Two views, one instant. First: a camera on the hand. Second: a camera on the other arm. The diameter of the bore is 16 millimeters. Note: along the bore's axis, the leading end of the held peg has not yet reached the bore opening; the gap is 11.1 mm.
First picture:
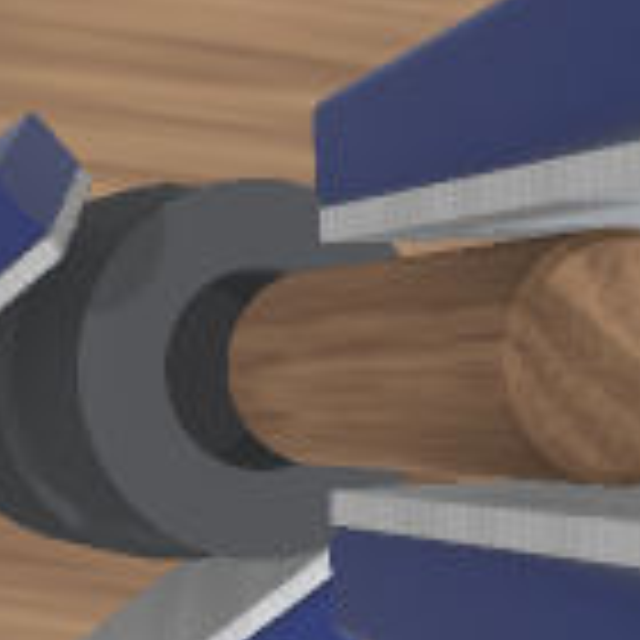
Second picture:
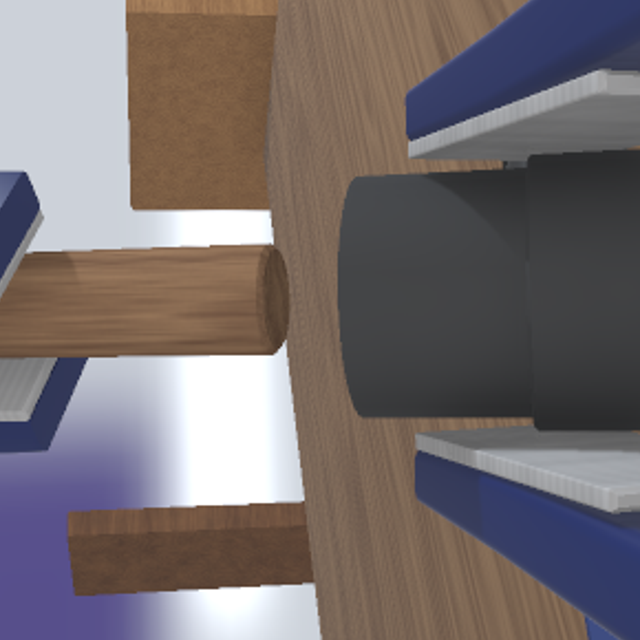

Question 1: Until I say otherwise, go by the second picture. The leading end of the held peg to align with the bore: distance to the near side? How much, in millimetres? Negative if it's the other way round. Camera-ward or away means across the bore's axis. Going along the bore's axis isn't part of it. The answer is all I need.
0.0
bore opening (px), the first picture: (261, 368)
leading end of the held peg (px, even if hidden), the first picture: (315, 367)
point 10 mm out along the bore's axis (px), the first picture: (309, 367)
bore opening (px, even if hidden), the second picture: (363, 296)
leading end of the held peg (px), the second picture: (277, 299)
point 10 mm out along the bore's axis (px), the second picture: (285, 298)
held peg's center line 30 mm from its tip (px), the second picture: (60, 304)
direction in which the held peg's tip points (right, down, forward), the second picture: [0.97, -0.03, -0.24]
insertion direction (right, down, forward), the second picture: [0.97, -0.03, -0.24]
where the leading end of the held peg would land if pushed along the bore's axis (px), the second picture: (363, 296)
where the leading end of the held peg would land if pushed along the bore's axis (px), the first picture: (261, 368)
